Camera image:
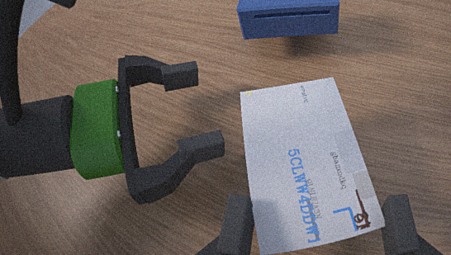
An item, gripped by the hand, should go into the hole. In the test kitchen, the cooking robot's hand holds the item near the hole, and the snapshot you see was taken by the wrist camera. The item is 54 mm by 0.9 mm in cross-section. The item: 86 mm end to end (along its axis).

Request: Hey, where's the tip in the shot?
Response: (287,85)

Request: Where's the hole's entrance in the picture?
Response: (291,14)

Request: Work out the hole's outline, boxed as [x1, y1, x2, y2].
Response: [254, 10, 329, 18]

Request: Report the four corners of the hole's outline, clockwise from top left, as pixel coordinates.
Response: (254,15), (329,10), (329,14), (254,18)

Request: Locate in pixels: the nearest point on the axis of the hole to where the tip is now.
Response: (293,78)

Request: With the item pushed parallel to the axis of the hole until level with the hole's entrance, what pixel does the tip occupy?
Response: (287,20)

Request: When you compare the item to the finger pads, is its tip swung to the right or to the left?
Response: left

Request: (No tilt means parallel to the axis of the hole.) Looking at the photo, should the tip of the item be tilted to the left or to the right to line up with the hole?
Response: To the right.

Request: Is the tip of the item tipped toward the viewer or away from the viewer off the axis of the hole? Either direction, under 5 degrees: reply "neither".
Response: neither

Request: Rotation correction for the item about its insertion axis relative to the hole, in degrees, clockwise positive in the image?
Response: -2

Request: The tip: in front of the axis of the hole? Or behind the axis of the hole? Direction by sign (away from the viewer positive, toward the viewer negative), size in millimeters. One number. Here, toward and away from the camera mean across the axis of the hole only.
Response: 5.7

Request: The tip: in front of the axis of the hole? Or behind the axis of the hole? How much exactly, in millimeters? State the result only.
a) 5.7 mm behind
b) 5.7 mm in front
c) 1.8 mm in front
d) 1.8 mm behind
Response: a
